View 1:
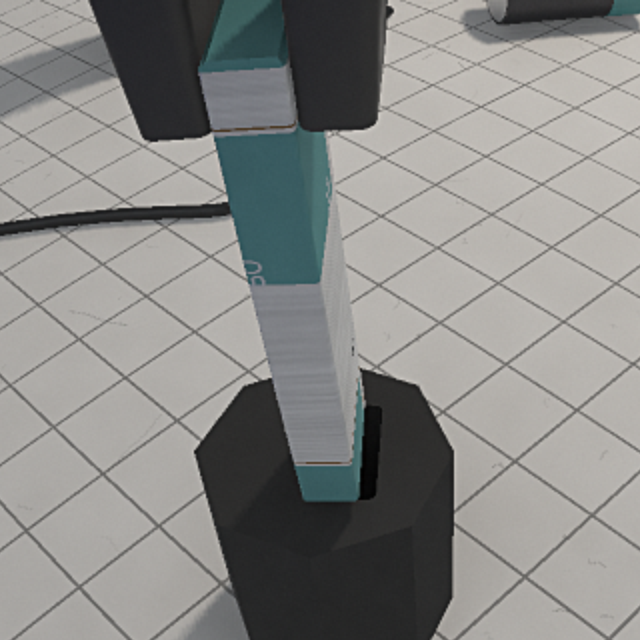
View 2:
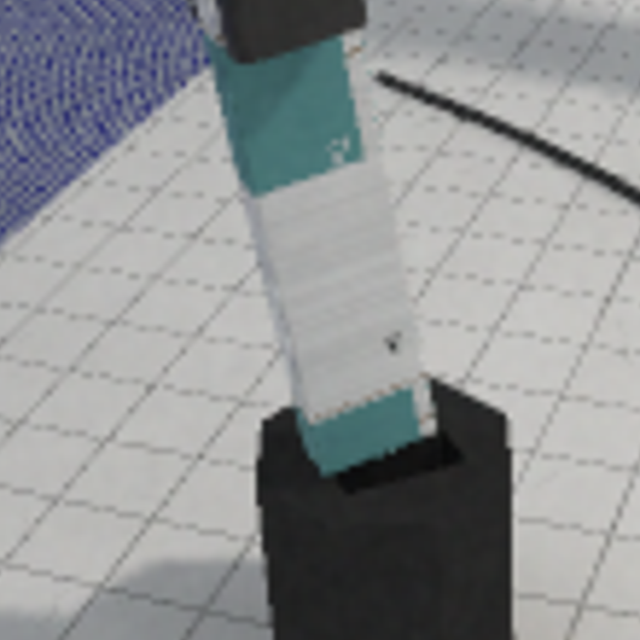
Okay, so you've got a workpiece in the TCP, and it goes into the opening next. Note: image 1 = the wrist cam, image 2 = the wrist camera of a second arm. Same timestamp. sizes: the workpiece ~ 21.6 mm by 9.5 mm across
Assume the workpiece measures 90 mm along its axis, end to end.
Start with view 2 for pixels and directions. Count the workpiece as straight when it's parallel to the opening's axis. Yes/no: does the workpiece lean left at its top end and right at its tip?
yes

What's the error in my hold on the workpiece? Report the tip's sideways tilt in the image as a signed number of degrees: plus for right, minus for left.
7.7°

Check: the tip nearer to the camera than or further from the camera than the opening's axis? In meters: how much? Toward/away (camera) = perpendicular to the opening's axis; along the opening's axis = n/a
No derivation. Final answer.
Further, 0.0009 m

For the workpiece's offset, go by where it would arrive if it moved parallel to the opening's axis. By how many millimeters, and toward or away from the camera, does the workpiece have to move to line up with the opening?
0.9 mm toward the camera.

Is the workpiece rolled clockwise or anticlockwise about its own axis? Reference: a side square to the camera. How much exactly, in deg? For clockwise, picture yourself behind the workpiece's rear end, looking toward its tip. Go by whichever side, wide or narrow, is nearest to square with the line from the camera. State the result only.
Anticlockwise, 14.4 degrees

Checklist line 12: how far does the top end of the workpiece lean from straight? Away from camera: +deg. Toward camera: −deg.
-1.6°

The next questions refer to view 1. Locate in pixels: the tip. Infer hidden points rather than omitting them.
(335, 451)

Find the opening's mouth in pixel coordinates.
(350, 450)

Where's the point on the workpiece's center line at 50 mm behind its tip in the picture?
(297, 251)

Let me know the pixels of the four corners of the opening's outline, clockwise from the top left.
(326, 405), (382, 405), (376, 499), (315, 499)

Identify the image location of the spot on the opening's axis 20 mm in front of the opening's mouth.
(342, 371)

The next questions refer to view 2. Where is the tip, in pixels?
(372, 443)

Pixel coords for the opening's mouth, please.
(395, 461)

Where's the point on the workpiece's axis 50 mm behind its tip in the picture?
(315, 190)

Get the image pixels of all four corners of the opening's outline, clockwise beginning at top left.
(323, 462), (443, 429), (468, 461), (345, 495)

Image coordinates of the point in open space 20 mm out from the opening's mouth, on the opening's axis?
(390, 363)

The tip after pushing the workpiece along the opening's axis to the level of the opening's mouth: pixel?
(373, 459)

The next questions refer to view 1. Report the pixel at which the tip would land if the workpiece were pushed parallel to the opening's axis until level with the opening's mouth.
(336, 464)
